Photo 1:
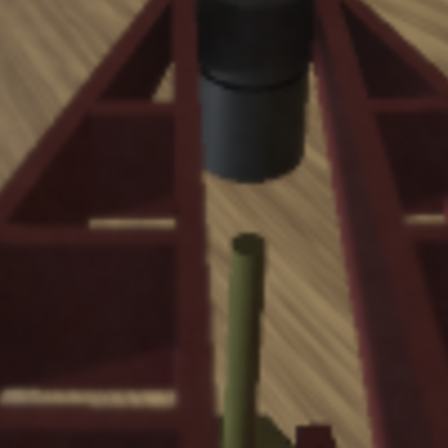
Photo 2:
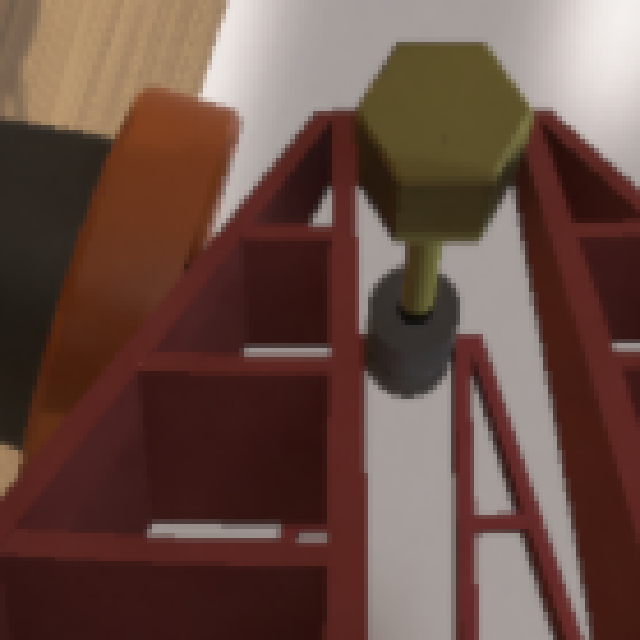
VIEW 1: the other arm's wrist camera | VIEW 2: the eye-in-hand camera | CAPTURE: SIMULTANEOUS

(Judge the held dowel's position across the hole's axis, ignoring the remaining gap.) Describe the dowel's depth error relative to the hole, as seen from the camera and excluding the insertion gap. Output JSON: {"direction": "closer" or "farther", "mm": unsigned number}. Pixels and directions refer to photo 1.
{"direction": "closer", "mm": 2.7}
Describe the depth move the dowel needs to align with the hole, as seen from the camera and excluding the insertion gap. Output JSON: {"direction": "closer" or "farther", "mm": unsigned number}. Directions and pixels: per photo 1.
{"direction": "farther", "mm": 2.7}
